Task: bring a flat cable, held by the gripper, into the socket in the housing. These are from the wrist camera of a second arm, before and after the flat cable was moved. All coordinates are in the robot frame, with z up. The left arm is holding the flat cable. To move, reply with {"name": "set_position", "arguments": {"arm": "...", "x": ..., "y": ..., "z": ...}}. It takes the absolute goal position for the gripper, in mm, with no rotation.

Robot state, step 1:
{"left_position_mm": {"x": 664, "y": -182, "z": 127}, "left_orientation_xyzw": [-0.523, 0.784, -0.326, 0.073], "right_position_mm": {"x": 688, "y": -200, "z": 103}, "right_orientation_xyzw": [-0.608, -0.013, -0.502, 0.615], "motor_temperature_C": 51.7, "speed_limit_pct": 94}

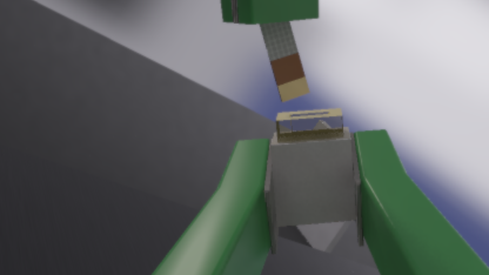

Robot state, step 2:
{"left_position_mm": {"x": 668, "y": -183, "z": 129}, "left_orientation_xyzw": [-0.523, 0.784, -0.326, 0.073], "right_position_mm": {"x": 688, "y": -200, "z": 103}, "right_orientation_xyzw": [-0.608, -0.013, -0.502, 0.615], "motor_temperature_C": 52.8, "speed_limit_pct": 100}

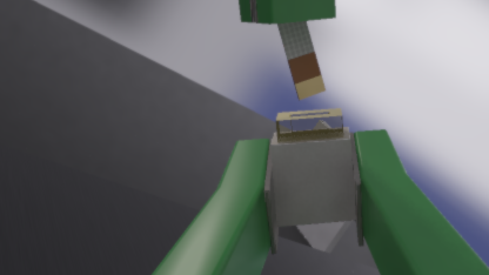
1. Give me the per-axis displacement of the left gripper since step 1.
{"x": 4, "y": -1, "z": 2}

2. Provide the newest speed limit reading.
100%

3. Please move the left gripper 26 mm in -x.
{"name": "set_position", "arguments": {"arm": "left", "x": 642, "y": -183, "z": 129}}
